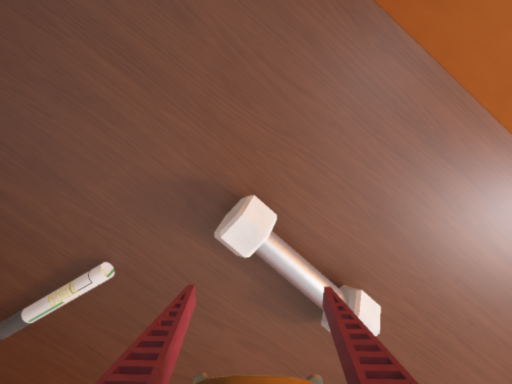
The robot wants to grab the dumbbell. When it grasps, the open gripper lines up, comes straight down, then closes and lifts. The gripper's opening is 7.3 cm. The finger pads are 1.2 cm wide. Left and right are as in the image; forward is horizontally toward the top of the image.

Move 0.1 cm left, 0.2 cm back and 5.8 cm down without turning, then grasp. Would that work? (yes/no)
no
